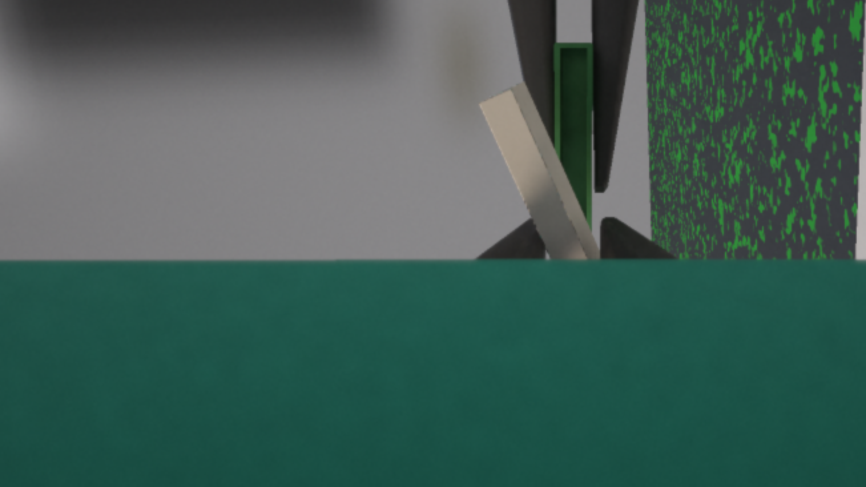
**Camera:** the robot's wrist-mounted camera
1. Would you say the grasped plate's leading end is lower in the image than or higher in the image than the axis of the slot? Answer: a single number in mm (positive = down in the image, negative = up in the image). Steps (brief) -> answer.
Leading end at [572, 222], slot at [573, 189]
Gap along the axis ≈ 11.7 mm
Pushed straight in, it lands at [574, 212]
Its miss has a component of 22.6 px down in the image
Scale that way ≈ 4.05 px/mm
Offset = 22.6 / 4.05 = 5.6 mm
Answer: 5.6
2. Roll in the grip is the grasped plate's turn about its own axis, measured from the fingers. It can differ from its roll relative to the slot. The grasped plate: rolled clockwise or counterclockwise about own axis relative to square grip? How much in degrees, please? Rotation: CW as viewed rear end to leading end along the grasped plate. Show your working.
Across its leading end, its midline runs from [560, 227] to [584, 217]
Square in the fingers, that would run from [559, 222] to [586, 222]
So it's rolled about 24° counterclockwise
Answer: counterclockwise, 24 degrees
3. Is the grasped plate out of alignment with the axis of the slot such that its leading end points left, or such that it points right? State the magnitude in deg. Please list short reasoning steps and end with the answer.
Leading end at [572, 222]
30 mm back along its center line: [574, 255]
If it were straight, that would be at [568, 255]
The difference has a component of 6.2 px right
At about 5.25 px/mm, that's 6.2 / 5.25 = 1.2 mm
Its rear end leans asin(1.2 / 30) = 2° that way, so its leading end points left
Answer: left, 2 degrees
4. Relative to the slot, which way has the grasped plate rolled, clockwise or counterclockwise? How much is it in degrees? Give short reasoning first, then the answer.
Across its leading end, its midline runs from [560, 227] to [584, 217]
Matched to the slot, that would run from [559, 222] to [586, 222]
So it's rolled about 24° counterclockwise
Answer: counterclockwise, 24 degrees
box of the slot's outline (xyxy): [559, 47, 587, 323]
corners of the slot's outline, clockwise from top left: [559, 47], [587, 47], [585, 323], [560, 323]
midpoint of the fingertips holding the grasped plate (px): [573, 242]
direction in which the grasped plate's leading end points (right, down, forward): [-0.01, -0.17, 0.98]
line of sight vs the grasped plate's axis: 12 degrees
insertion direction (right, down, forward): [0.03, -0.18, 0.98]
